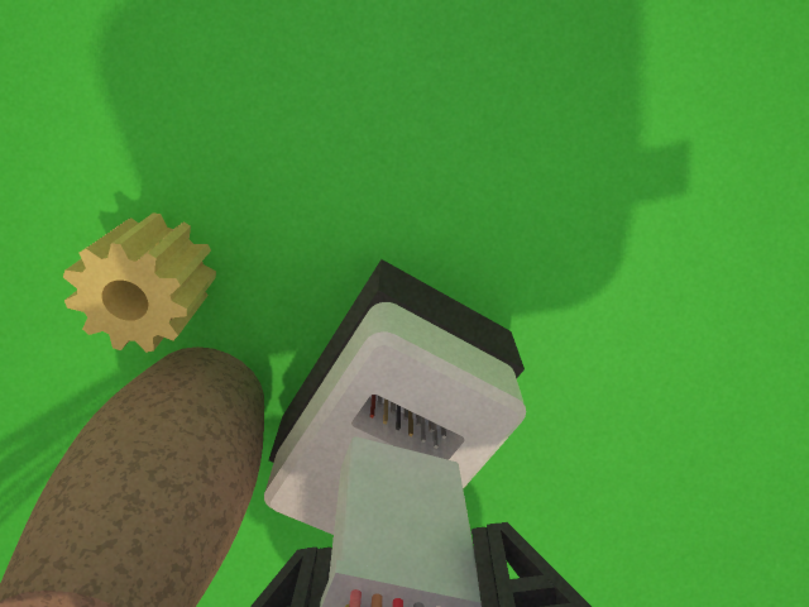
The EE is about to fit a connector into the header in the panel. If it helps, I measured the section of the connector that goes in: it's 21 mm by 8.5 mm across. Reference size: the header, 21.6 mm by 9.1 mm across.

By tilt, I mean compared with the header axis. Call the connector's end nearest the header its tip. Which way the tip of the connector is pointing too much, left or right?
It points too much to the left.
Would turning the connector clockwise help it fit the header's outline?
Yes.
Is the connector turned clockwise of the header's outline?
No.
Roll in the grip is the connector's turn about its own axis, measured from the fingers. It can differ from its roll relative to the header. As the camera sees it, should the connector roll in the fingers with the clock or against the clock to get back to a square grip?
against the clock
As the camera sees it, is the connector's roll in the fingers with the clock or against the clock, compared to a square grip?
with the clock
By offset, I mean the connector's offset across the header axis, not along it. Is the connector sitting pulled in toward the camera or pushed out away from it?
Pushed out away from the camera, 3 mm.
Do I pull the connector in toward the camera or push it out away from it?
Pull it in toward the camera, 3 mm.
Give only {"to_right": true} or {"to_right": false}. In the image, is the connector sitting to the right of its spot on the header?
{"to_right": false}
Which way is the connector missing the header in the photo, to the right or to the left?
It's missing it to the left.
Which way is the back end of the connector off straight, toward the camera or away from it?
Toward the camera, by 2°.
